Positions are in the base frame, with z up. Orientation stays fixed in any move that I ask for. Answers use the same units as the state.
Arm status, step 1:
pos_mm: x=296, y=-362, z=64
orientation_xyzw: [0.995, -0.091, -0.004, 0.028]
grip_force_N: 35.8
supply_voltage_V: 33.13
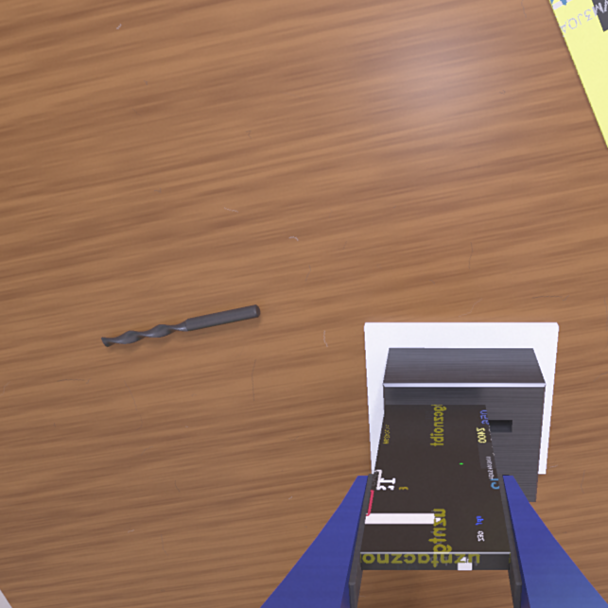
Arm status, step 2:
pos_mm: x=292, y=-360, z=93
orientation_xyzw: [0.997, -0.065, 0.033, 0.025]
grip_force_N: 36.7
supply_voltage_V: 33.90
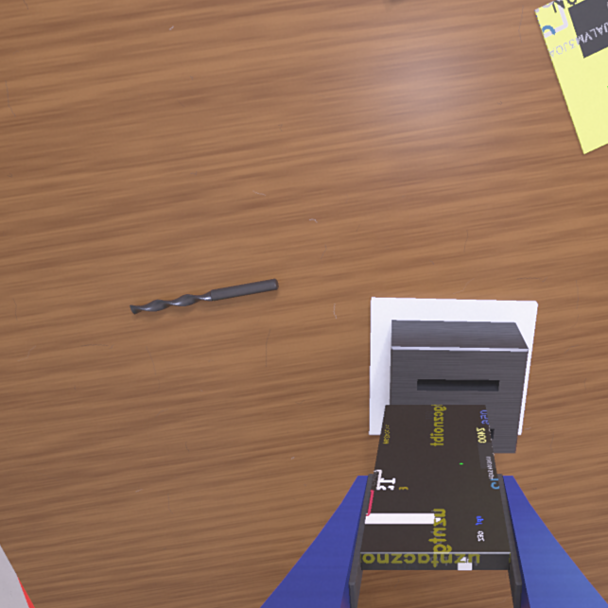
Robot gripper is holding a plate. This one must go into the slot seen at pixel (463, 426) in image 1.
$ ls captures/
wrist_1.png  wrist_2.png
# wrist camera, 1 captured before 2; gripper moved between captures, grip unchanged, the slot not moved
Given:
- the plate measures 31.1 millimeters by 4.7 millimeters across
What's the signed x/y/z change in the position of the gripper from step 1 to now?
x=-4, y=2, z=29
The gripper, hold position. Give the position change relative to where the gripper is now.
x=0, y=0, z=0
